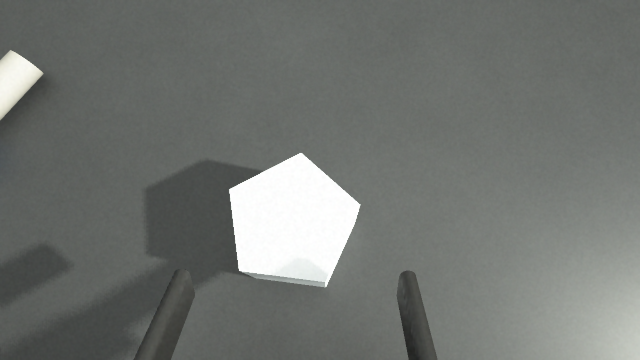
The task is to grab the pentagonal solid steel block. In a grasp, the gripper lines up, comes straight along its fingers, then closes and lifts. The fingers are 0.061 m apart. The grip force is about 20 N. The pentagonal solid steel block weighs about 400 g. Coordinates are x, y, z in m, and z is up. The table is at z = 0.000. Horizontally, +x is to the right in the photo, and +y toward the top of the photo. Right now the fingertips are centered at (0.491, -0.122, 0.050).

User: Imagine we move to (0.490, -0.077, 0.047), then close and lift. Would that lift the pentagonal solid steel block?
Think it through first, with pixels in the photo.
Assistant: Open fingertips: (206, 148) and (382, 148)
Their height above the table: 0.047 m
Way in: clear.
Between the pads: nothing. They close 0.012 m to the side of it.
Answer: No.

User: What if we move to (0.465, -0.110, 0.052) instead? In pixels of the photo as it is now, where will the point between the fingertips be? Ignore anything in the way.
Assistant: (209, 243)

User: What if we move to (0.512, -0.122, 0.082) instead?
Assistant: (378, 272)
